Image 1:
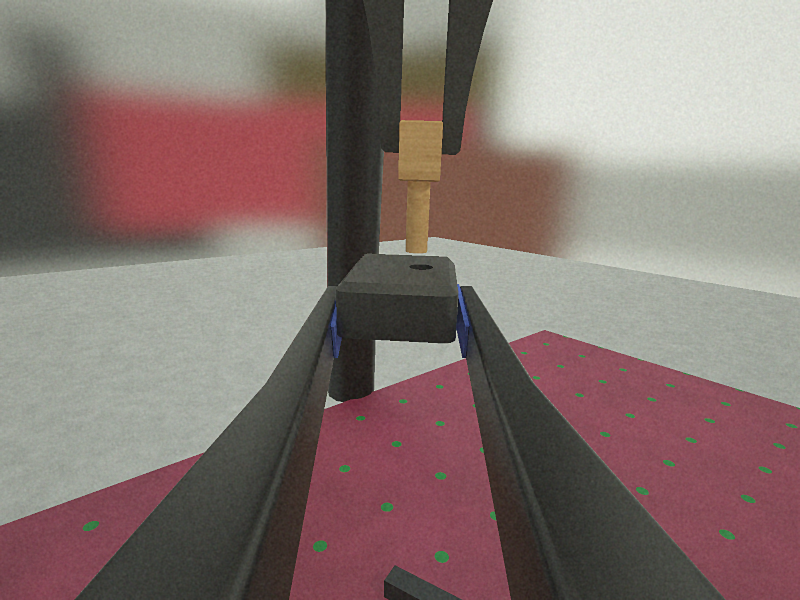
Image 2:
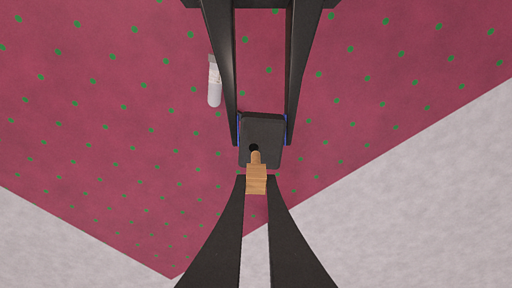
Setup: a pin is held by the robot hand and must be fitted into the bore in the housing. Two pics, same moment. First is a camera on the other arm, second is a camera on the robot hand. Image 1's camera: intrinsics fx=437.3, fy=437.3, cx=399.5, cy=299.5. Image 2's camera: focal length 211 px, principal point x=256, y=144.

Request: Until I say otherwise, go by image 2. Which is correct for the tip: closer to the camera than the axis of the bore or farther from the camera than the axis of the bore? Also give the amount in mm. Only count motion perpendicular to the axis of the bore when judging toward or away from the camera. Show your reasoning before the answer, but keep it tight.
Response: Image 2: tip at x=255, y=154, bore at x=253, y=147
Image 1: tip at x=416, y=251, bore at x=421, y=267
Let g be the gap along the axis, d the offset away from image 2's camera, and s the offset to the right in image 2
s ≈ 1.5 mm
In image 2 it looks 5.3 mm out along the axis: 0.45 g + 0.89 d - 0.01 s = 5.3
In image 1 it looks 5.0 mm out along the axis: 0.97 g + 0.23 d - 0.02 s = 5.0
Solving: g = 4.3 mm, d = 3.8 mm
Final answer: 3.8 mm farther
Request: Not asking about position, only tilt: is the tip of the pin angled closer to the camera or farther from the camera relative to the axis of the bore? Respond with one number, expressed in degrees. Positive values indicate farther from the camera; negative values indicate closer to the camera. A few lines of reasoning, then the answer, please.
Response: Tip at x=255, y=154
30 mm back along its center line: x=255, y=177
If it were straight, that would be at x=256, y=177
The difference has a component of 0.2 px farther from the camera
At about 1.31 px/mm, that's 0.2 / 1.31 = 0.2 mm
Its rear end leans asin(0.2 / 30) = 0° that way
Final answer: 0
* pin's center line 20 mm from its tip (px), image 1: x=418, y=188
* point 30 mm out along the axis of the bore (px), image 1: x=424, y=169
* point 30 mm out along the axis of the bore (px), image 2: x=253, y=168
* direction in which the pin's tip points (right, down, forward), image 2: [-0.01, -0.44, 0.90]
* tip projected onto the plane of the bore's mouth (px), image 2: x=255, y=152
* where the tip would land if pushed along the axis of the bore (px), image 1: x=415, y=264
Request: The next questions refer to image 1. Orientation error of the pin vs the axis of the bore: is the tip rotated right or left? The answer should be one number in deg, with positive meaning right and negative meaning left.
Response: -1
